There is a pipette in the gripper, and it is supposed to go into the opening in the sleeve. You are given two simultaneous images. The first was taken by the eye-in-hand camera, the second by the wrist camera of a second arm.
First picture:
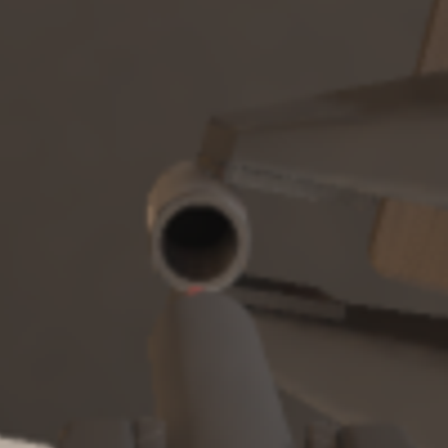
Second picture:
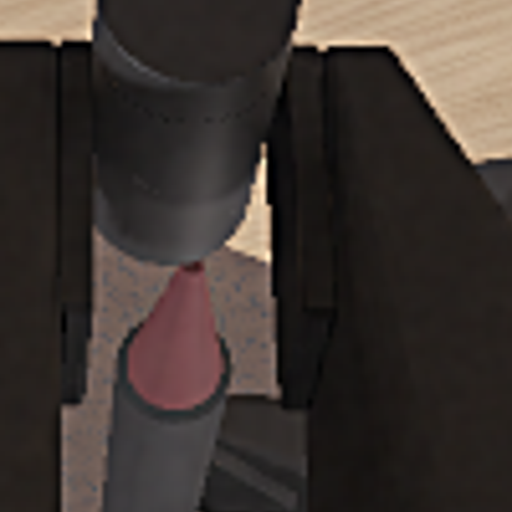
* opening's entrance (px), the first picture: (199, 243)
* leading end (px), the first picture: (194, 293)
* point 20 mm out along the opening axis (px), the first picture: (203, 274)
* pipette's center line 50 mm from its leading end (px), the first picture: (218, 420)
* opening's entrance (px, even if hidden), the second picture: (166, 188)
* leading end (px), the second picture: (192, 264)
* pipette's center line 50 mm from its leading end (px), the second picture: (157, 457)
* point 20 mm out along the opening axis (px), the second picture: (149, 288)
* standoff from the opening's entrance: 15.1 mm
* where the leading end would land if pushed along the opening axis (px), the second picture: (209, 186)
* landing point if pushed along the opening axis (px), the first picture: (191, 268)

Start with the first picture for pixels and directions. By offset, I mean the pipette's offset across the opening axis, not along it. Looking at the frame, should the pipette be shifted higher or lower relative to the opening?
Higher

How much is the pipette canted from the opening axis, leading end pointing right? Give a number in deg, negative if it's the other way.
-1

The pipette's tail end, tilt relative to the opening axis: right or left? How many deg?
right, 1°
